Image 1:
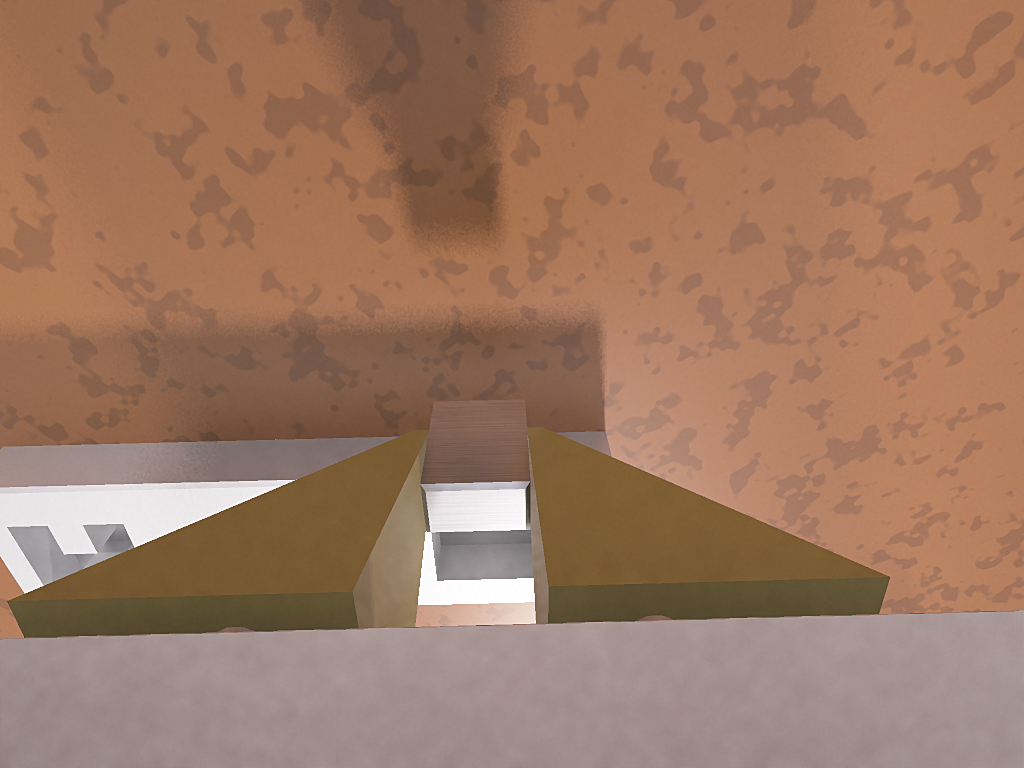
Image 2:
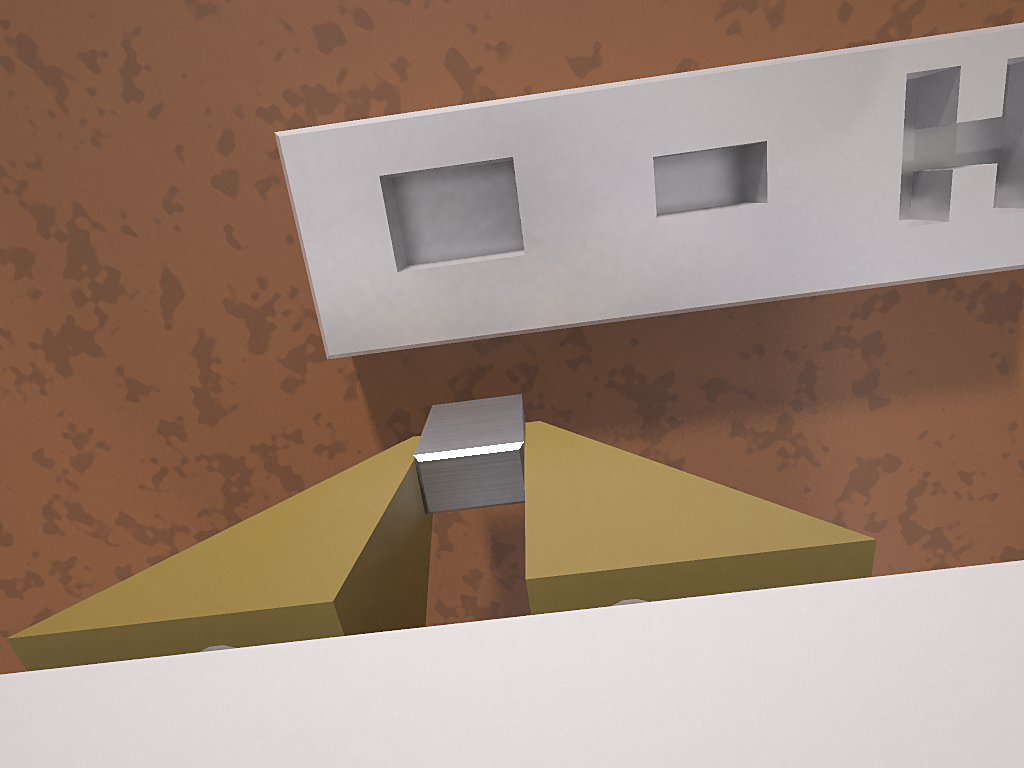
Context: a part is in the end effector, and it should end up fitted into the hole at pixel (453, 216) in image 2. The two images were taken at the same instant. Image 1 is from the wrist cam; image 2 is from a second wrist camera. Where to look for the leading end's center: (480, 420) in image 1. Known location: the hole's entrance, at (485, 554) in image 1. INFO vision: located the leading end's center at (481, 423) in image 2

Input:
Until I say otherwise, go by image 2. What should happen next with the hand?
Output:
Shift the part 4 mm to the left and 39 mm toward the top of the picture. Then guide it straight in.
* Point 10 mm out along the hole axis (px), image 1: (484, 589)
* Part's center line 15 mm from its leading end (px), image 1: (478, 470)
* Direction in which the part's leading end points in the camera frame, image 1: [-0.02, -0.53, 0.85]
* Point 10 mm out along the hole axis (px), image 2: (447, 218)
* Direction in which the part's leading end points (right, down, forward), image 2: [0.00, -0.30, 0.95]
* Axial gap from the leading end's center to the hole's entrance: 2 mm
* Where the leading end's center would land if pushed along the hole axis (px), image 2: (481, 420)
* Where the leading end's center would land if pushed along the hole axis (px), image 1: (481, 415)
